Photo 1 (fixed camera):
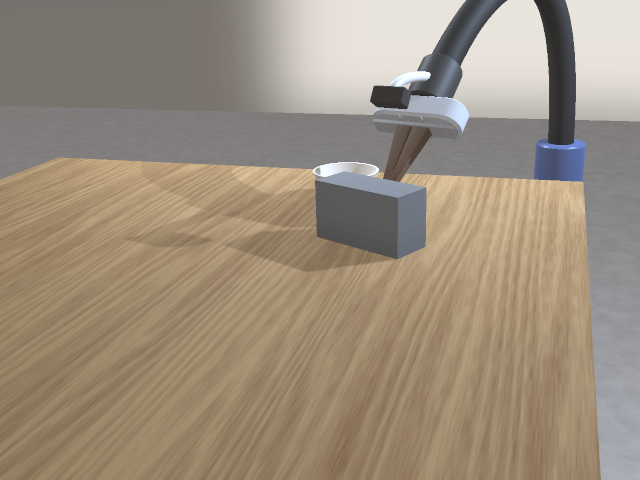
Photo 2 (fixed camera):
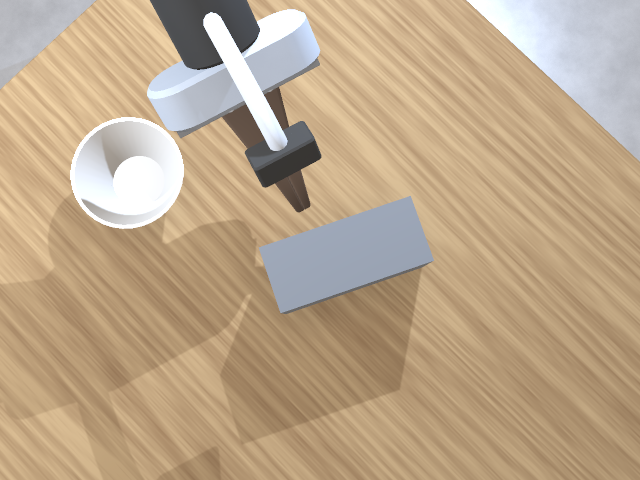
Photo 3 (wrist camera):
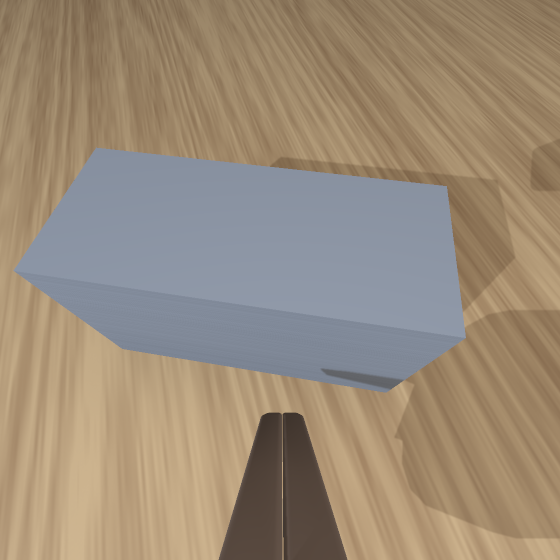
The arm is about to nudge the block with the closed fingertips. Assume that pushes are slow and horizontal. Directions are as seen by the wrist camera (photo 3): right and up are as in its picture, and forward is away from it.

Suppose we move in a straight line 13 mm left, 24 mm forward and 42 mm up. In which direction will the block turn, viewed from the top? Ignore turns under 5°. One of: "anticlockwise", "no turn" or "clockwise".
no turn
